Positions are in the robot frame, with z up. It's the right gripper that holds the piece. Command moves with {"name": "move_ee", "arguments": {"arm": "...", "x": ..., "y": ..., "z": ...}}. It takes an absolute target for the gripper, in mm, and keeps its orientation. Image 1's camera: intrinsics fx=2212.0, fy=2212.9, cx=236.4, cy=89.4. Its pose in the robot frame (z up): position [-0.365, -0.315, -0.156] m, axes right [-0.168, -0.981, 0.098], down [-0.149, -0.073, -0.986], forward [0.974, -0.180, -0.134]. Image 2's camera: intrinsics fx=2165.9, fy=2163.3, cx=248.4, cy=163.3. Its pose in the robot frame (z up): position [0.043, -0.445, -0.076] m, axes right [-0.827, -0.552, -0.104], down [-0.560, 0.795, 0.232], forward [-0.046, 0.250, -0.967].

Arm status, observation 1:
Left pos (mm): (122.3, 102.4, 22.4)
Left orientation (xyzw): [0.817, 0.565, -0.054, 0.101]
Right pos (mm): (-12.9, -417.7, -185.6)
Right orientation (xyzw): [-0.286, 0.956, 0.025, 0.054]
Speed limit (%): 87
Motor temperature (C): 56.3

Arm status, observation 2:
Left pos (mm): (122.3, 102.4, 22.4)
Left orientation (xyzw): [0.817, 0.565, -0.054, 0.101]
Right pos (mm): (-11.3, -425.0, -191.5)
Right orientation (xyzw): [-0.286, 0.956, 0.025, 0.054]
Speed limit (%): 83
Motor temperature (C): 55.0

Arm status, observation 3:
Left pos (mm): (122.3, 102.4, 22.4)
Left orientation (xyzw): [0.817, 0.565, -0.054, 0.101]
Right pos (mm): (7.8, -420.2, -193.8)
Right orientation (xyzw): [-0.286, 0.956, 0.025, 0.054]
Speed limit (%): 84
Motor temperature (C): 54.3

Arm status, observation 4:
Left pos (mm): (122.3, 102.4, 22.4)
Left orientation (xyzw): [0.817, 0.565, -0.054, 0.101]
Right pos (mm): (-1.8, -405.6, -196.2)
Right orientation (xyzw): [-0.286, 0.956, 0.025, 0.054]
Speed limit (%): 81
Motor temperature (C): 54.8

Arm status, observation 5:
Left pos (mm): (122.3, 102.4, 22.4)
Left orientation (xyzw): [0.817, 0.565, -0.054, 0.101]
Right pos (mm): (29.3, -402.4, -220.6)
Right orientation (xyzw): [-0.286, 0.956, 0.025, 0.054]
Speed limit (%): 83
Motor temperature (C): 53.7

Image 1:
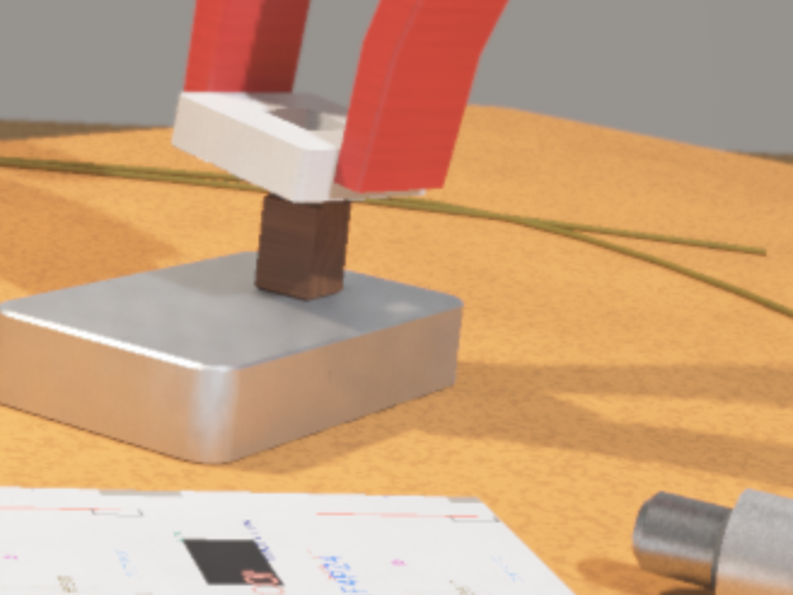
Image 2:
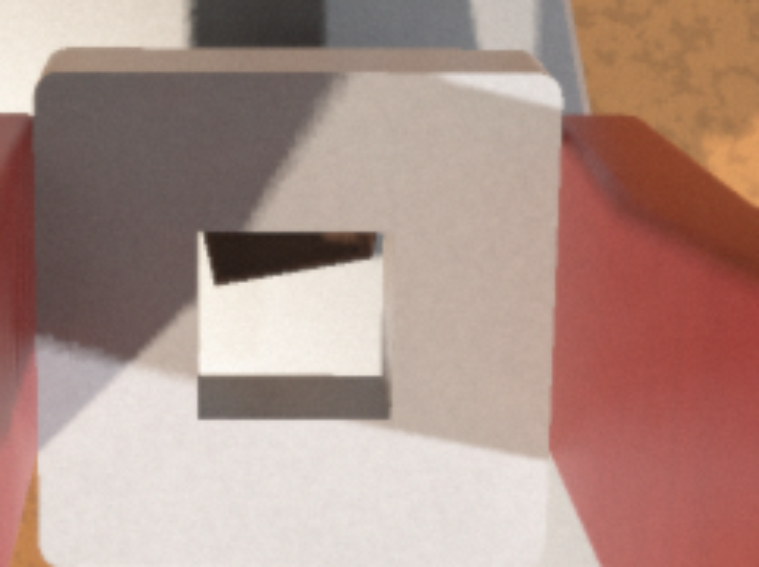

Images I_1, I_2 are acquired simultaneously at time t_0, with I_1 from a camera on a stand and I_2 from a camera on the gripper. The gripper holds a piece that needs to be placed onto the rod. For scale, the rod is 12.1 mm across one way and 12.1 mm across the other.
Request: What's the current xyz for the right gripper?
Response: (29.3, -402.4, -220.6)
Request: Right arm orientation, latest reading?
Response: [-0.286, 0.956, 0.025, 0.054]
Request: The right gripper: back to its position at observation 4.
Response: {"name": "move_ee", "arguments": {"arm": "right", "x": -1.8, "y": -405.6, "z": -196.2}}
